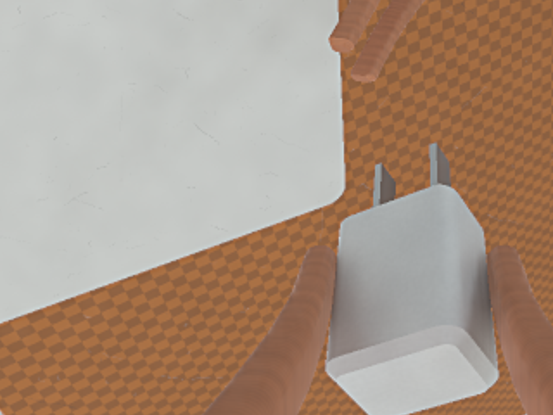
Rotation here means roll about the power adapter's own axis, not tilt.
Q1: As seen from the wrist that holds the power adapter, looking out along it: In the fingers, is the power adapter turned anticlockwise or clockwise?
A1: anticlockwise
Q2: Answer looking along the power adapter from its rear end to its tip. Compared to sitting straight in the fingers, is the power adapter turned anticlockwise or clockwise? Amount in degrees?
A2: 27.2° anticlockwise
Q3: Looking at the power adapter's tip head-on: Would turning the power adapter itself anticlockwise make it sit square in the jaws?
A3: yes
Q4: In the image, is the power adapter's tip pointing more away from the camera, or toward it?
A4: away
